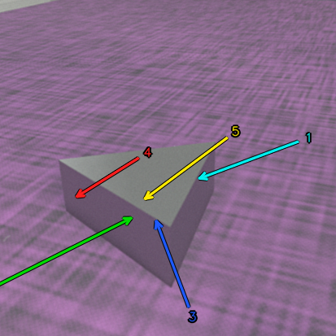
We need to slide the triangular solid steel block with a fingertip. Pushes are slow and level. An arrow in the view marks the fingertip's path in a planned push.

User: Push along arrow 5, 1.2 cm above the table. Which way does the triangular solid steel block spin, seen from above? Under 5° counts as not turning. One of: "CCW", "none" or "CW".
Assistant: CW
